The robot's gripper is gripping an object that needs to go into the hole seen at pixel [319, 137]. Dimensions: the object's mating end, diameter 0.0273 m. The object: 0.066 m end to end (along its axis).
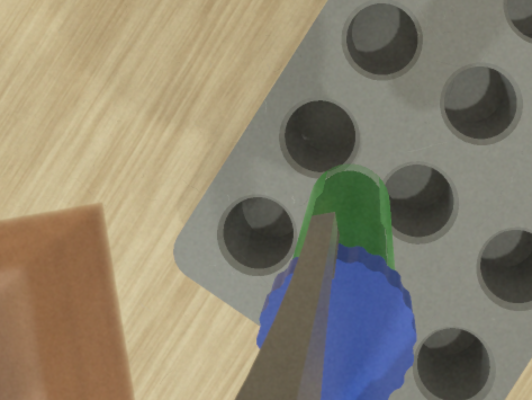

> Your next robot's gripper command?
Swing the object's tail end 3° to the left, pivoting on its tip. Move the object 18.7 mm to the left and 3.9 mm nearer to the camera. Then push it straight in.
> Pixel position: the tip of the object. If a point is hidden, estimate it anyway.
[349, 202]
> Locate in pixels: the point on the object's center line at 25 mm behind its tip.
[346, 240]
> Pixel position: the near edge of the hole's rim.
[331, 103]
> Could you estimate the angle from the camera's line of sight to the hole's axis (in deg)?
19
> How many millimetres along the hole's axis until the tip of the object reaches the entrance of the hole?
40.1 mm
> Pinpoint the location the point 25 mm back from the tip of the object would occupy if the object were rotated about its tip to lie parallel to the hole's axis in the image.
[341, 239]
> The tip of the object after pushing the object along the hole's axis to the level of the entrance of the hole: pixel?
[358, 161]
